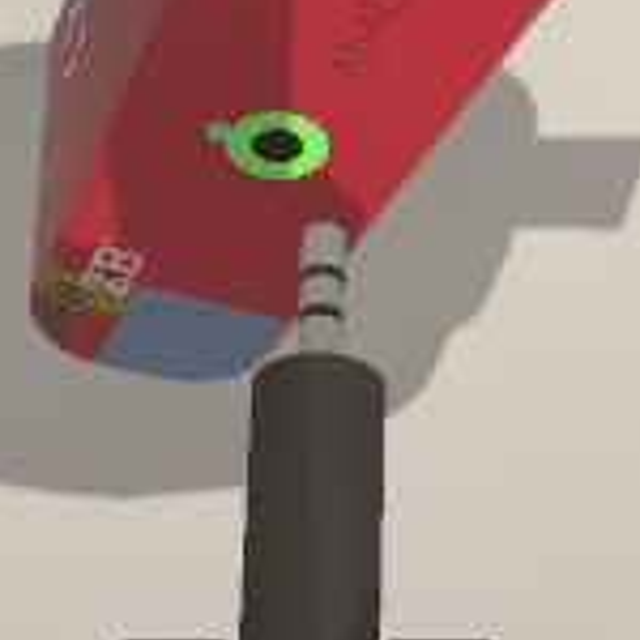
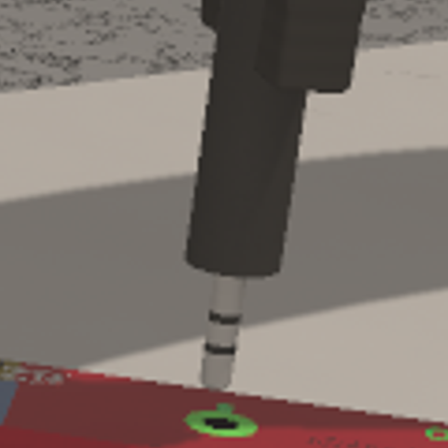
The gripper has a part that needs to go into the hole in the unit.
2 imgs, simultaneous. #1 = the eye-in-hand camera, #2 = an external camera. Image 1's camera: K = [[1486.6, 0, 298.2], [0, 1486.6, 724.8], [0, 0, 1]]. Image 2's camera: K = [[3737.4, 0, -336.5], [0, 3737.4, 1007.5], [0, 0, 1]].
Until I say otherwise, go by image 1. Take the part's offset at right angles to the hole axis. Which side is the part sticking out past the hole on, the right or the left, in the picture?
right
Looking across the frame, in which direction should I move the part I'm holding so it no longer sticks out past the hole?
To the left.
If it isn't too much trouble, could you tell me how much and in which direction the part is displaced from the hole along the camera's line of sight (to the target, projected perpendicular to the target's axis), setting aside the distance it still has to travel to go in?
2.9 mm away from the camera
